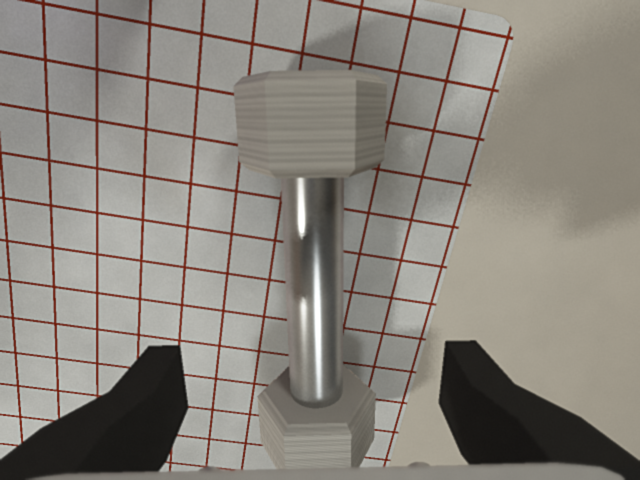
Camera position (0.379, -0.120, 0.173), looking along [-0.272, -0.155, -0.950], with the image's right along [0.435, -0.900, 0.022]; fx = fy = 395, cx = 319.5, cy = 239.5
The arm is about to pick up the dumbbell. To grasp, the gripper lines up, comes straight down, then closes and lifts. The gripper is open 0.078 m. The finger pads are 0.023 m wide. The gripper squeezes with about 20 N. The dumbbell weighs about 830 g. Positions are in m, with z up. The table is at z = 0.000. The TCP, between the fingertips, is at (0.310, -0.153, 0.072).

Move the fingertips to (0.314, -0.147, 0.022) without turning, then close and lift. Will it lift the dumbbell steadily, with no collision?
Yes
